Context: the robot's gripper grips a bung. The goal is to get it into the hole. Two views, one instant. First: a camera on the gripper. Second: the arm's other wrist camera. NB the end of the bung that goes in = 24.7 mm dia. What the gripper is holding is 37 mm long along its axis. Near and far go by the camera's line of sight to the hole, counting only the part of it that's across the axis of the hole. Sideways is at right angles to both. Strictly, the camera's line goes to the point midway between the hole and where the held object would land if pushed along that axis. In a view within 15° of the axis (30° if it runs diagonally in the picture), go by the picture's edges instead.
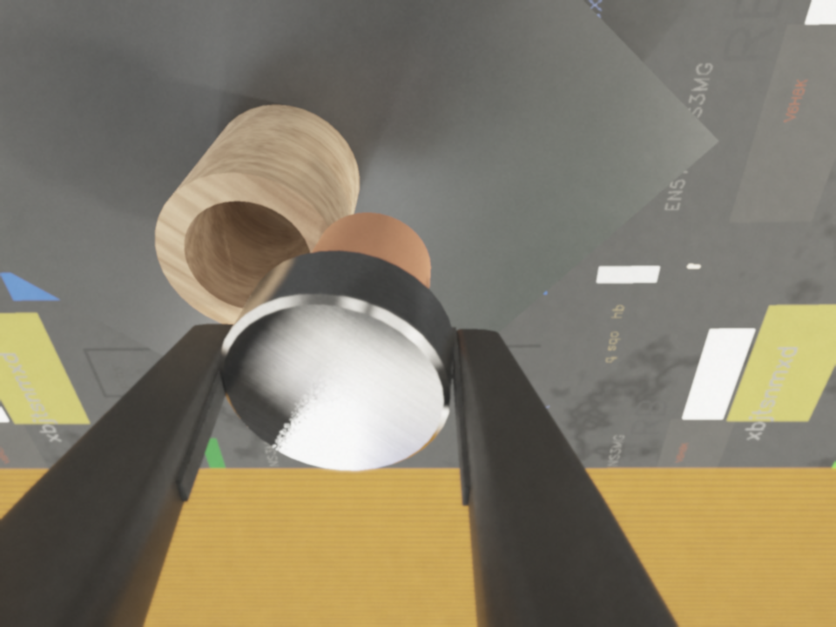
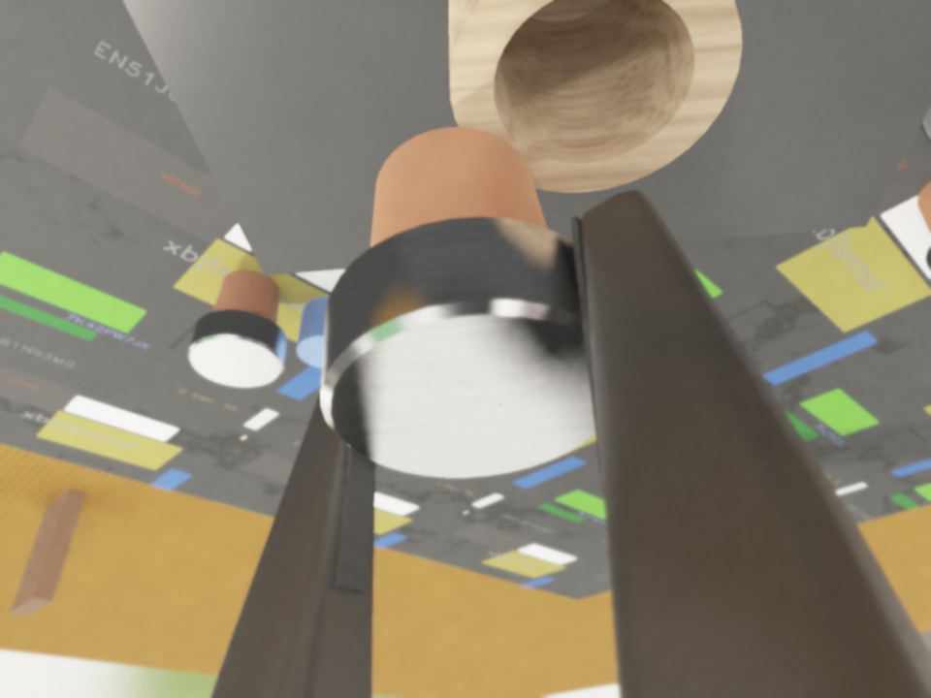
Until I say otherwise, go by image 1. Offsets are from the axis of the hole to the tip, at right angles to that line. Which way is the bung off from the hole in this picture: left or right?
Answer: right

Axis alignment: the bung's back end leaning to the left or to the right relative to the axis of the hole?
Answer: Left

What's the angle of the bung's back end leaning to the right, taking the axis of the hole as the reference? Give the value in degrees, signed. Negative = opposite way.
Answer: -4
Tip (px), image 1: (372, 264)
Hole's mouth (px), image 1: (248, 258)
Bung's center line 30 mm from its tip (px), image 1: (342, 364)
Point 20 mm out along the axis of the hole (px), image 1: (220, 319)
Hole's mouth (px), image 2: (592, 84)
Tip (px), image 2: (454, 194)
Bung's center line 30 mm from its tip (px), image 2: (471, 359)
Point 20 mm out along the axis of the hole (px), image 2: (615, 194)
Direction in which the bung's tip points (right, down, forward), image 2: [-0.08, -0.79, 0.61]
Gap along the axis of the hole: 1.0 mm
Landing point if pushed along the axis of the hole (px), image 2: (454, 189)
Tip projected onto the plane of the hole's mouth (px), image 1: (373, 262)

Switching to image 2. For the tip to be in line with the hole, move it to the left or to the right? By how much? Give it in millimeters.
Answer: Right, 19.9 mm

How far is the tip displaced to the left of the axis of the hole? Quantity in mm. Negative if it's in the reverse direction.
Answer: +19.9
